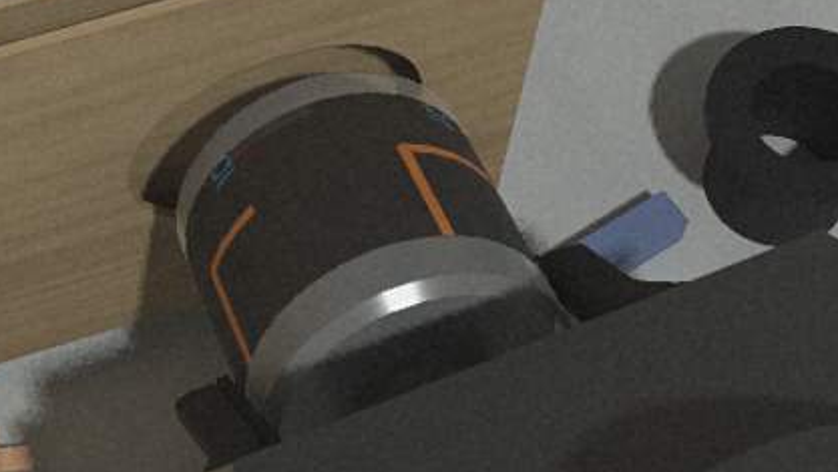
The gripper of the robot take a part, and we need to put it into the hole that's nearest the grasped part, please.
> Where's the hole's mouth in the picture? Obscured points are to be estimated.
(275, 136)
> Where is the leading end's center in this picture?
(317, 182)
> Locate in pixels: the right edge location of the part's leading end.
(444, 127)
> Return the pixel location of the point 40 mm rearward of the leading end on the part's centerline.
(403, 361)
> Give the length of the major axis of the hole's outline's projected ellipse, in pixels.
311 px
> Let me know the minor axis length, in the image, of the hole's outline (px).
141 px
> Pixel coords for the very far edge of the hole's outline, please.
(301, 198)
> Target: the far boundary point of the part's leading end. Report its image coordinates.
(353, 268)
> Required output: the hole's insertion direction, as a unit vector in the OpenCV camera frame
[-0.30, -0.84, 0.44]
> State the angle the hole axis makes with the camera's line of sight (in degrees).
63 degrees
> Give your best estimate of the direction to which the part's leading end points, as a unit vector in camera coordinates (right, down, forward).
[-0.25, -0.66, 0.71]
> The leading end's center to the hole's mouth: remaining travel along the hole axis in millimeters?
8.4 mm
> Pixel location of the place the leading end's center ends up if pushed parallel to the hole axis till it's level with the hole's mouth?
(299, 138)
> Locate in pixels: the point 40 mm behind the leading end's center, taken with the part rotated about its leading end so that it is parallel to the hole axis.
(409, 407)
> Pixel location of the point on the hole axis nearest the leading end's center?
(293, 181)
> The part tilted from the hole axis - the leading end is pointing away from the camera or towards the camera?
Away
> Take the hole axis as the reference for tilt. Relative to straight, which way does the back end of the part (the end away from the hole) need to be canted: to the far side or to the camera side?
Far side
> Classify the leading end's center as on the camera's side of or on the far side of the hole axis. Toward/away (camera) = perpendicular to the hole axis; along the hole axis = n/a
Far side
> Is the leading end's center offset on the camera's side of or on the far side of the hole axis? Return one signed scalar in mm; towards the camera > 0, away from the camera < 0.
-3.6
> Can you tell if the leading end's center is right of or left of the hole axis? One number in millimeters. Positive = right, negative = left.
3.4
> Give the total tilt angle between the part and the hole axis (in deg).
19 degrees
